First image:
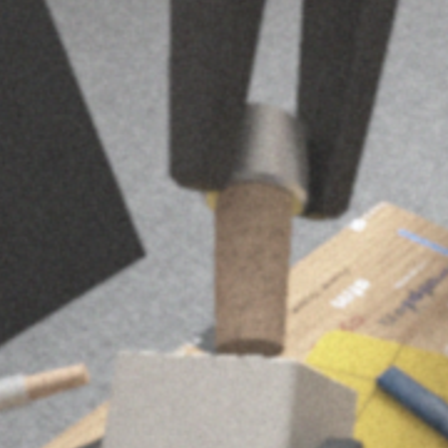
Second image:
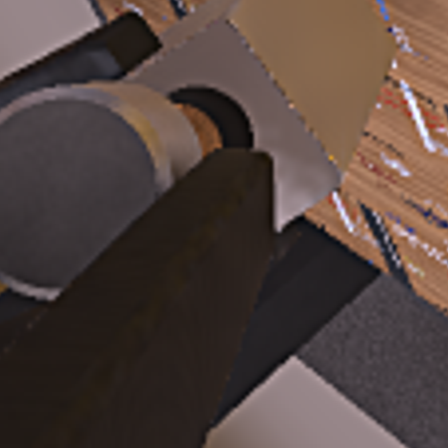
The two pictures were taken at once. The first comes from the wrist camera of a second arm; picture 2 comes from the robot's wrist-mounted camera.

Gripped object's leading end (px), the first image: [250, 350]
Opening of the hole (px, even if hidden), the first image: [255, 379]
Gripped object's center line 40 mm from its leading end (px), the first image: [256, 142]
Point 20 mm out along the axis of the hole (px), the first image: [270, 260]
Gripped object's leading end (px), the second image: [174, 151]
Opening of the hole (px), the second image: [198, 139]
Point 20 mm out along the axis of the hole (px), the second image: [149, 200]
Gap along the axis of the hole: 4.5 mm
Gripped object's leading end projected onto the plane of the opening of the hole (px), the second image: [184, 138]
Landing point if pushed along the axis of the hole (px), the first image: [246, 378]
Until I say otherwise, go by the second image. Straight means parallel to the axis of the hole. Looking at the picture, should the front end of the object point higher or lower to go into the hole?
higher
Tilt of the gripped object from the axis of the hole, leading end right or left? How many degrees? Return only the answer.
Left, 3°
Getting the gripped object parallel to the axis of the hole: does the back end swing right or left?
Left
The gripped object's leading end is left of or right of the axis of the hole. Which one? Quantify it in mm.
Left, 1.6 mm
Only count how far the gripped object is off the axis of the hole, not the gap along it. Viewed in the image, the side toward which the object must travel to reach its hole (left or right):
Right
